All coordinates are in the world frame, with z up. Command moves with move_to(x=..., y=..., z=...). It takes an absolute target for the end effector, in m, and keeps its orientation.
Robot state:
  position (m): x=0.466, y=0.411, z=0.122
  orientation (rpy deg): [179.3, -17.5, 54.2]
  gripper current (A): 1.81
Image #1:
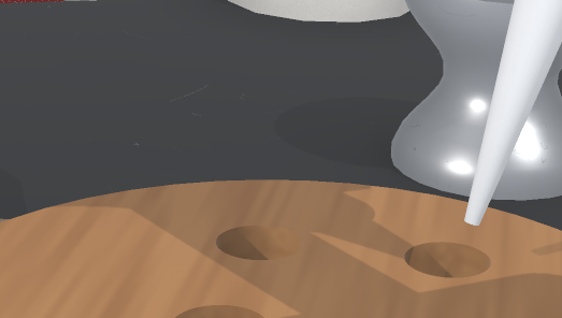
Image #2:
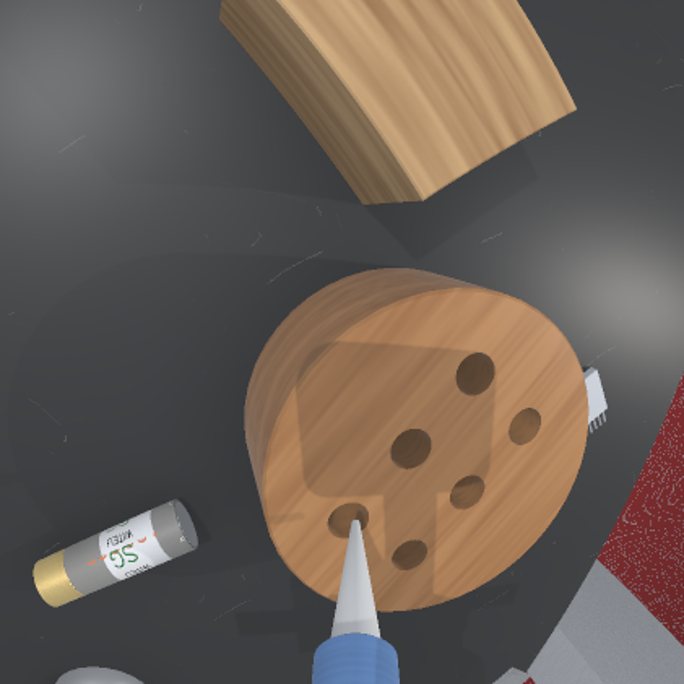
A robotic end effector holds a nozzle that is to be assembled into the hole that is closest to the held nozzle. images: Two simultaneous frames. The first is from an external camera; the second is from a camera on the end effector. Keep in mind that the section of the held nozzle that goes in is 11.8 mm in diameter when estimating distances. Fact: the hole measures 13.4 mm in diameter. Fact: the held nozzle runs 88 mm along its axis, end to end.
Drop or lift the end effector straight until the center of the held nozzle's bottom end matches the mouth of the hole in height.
move_to(x=0.466, y=0.411, z=0.114)
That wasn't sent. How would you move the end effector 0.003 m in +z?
move_to(x=0.466, y=0.411, z=0.125)
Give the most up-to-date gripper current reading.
1.81 A
